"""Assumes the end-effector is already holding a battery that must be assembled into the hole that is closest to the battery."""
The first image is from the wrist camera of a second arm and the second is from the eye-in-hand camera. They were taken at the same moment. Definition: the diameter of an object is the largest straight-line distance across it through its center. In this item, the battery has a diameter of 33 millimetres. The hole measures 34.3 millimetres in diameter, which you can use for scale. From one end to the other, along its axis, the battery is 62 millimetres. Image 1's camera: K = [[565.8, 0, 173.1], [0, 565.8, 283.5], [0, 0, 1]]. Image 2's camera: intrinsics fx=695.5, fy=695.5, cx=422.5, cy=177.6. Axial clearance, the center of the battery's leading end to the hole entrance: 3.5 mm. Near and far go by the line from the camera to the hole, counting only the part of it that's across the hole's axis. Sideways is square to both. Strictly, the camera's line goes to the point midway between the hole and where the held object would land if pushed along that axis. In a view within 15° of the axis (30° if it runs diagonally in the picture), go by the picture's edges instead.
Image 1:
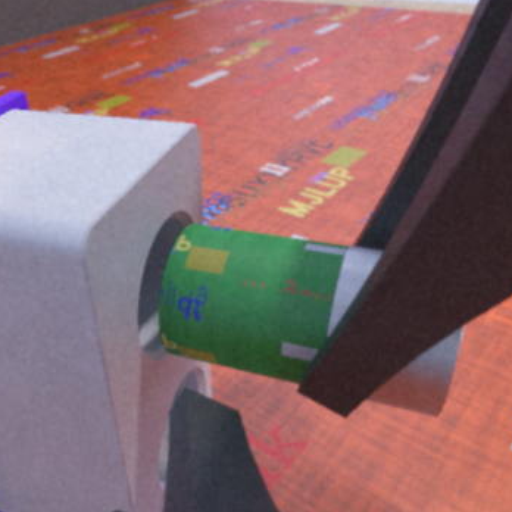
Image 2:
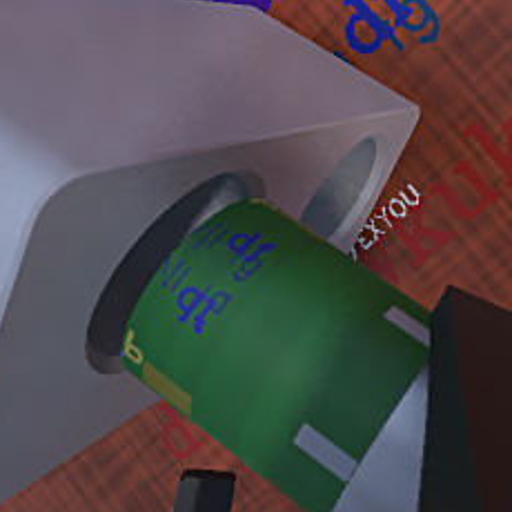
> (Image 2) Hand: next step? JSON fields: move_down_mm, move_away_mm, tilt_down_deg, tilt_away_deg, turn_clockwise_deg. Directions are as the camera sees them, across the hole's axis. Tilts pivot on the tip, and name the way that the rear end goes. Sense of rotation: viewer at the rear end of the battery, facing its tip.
{"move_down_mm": 0.0, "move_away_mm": 0.0, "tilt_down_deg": 0, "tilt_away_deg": 0, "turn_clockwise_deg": 0}
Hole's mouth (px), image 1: (171, 286)
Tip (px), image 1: (184, 289)
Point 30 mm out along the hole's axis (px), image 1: (289, 309)
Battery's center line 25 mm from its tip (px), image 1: (283, 307)
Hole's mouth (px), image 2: (186, 271)
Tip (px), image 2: (203, 283)
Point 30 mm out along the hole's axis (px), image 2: (336, 381)
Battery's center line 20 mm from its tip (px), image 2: (302, 356)
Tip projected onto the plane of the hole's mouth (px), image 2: (186, 271)
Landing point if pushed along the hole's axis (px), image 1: (171, 286)
